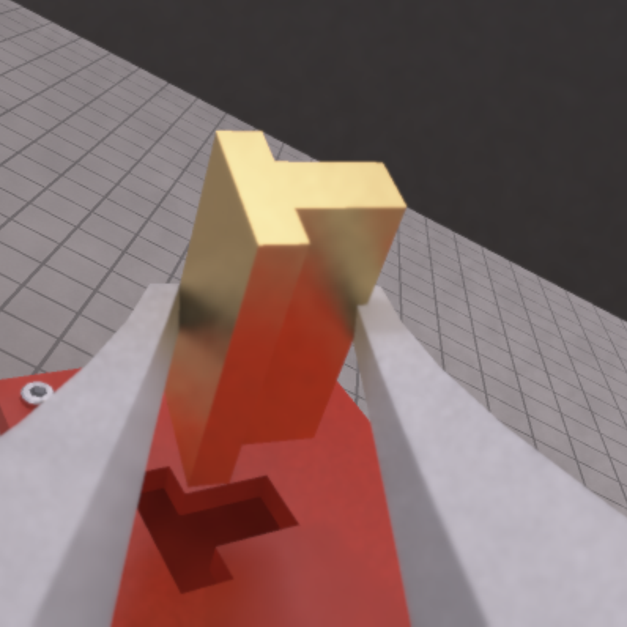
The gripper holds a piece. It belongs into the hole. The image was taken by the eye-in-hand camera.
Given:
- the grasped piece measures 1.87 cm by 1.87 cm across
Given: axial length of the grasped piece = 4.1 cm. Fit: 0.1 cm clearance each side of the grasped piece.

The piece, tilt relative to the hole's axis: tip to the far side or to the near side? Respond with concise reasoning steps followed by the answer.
If it were straight, the piece would be seen about 51° from end-on
It's seen about 40° from end-on
Its back end leans 51 - 40 = 11° to the near side, so its tip points to the far side
Answer: far side
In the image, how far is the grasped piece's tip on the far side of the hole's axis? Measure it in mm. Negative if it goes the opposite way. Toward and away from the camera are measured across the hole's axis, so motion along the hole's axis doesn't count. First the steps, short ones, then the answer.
Tip at (240, 420), hole at (218, 515)
Gap along the axis ≈ 13.7 mm
Pushed straight in, it lands at (219, 495)
Its miss has a component of 19.2 px to the far side
Scale that way ≈ 5.27 px/mm
Offset = 19.2 / 5.27 = 3.6 mm
Answer: 3.6
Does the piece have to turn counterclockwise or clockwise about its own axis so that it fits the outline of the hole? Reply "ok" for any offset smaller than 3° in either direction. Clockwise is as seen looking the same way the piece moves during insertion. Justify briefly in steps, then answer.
Across its tip, its midline runs from (172, 426) to (305, 415)
Matched to the hole, that would run from (176, 437) to (300, 405)
So it's rolled about 11° clockwise
Answer: counterclockwise
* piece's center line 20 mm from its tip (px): (274, 317)
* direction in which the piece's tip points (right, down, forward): [-0.23, 0.76, 0.61]
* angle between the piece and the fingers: 63°
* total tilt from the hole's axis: 11°
